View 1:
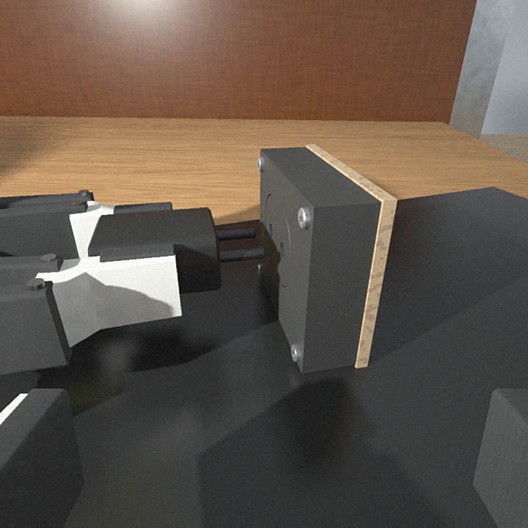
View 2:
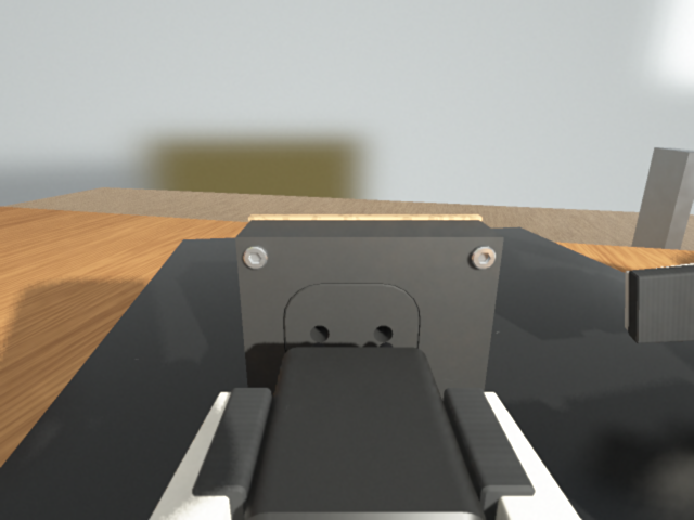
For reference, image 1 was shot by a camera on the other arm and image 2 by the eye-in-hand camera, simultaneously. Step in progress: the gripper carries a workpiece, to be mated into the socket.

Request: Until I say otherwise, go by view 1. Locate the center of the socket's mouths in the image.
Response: x=276, y=239
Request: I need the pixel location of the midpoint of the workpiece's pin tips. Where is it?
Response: x=259, y=242
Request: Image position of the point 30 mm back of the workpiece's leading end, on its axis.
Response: x=186, y=249
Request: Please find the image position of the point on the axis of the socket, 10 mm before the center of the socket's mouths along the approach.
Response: x=252, y=241
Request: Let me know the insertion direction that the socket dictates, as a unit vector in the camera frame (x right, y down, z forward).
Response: [0.98, -0.10, 0.19]
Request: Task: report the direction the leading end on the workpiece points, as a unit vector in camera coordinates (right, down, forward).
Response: [0.98, -0.10, 0.19]
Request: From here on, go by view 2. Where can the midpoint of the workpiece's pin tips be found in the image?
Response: x=352, y=348
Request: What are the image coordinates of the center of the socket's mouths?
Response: x=351, y=334
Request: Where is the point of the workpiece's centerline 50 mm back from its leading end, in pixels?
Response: x=360, y=503
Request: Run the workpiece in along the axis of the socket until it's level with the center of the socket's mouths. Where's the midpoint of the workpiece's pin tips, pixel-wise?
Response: x=351, y=335
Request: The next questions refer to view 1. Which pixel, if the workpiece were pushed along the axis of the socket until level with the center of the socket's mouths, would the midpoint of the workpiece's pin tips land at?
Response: x=276, y=240
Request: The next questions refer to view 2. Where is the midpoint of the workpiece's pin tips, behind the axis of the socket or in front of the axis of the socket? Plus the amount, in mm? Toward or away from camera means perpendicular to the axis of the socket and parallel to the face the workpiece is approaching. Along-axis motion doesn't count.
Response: Behind, 0.6 mm
